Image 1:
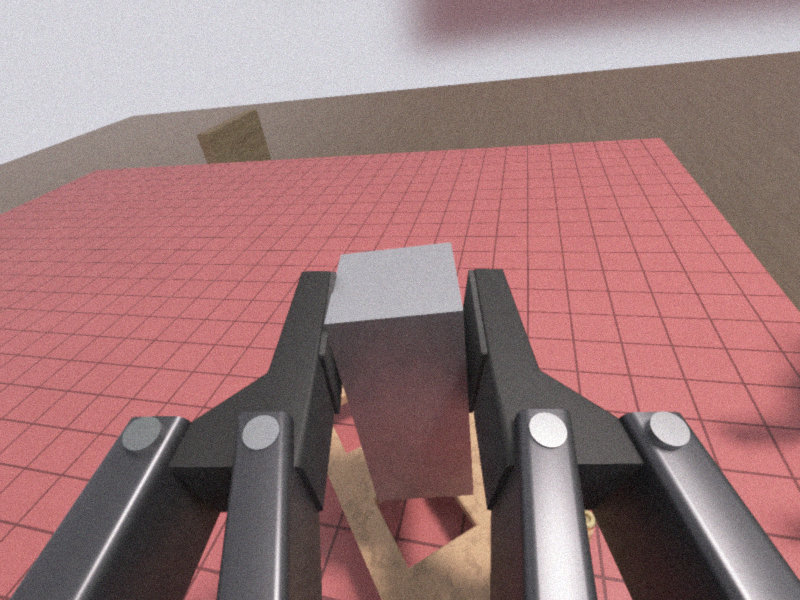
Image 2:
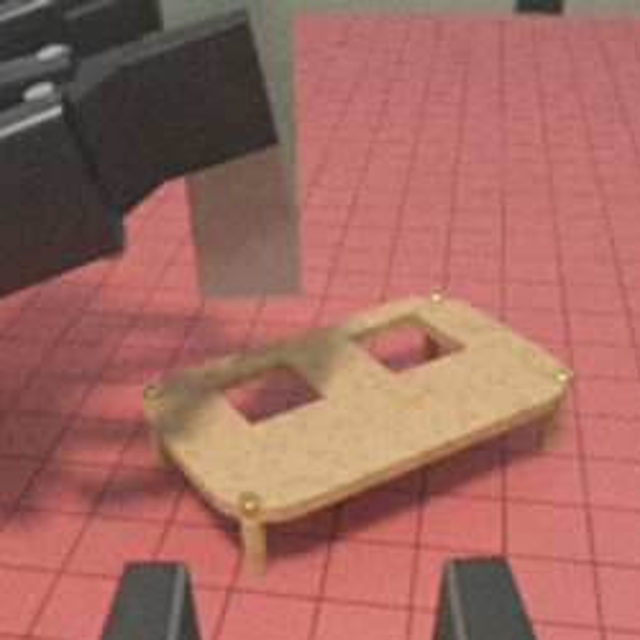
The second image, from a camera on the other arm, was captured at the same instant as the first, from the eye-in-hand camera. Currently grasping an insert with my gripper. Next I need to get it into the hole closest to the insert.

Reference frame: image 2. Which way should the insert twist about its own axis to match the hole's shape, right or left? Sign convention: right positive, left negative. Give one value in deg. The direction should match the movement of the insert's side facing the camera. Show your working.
Across its tip, its midline runs from [201, 278] to [298, 273]
Matched to the hole, that would run from [206, 288] to [292, 263]
So it's rolled about 28° left
Final answer: 28
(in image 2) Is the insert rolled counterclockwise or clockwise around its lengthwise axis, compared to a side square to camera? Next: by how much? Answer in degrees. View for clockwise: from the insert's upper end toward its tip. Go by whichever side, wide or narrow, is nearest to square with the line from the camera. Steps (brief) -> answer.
Across its tip, its midline runs from [201, 278] to [298, 273]
Square to the camera, that would run from [201, 278] to [298, 272]
So it's rolled about 1° clockwise
Final answer: clockwise, 1°
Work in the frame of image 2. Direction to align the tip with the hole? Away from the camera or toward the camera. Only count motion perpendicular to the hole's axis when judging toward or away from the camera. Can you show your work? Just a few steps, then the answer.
Image 2: tip at [250, 275], hole at [268, 389]
Image 1: tip at [423, 455], hole at [423, 511]
Let g be the gap along the axis, d the offset away from image 2's camera, and s the offset to the right in image 2
s ≈ -2.4 mm
In image 2 it looks 24.5 mm out along the axis: 0.85 g + 0.52 d = 24.5
In image 1 it looks 2.5 mm across the axis (right is positive): -0.99 d + 0.13 s = 2.5
Solving: g = 30.6 mm, d = -2.8 mm
Final answer: away
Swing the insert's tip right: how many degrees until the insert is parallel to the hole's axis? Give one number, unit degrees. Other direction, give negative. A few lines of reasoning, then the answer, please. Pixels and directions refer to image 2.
Tip at [250, 275]
30 mm back along its center line: [238, 121]
If it were straight, that would be at [238, 122]
The difference has a component of 0.6 px left
At about 5.16 px/mm, that's 0.6 / 5.16 = 0.1 mm
Its upper end leans asin(0.1 / 30) = 0° that way
Final answer: 0
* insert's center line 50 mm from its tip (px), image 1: [395, 288]
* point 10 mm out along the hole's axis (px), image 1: [419, 492]
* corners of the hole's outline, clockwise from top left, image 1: [374, 499], [435, 464], [476, 524], [408, 567]
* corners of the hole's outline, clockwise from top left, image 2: [210, 383], [283, 358], [328, 396], [251, 424]
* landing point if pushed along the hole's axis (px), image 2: [259, 396]
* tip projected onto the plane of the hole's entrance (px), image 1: [433, 518]
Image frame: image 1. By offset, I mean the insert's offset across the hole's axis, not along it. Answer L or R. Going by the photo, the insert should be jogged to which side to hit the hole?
L
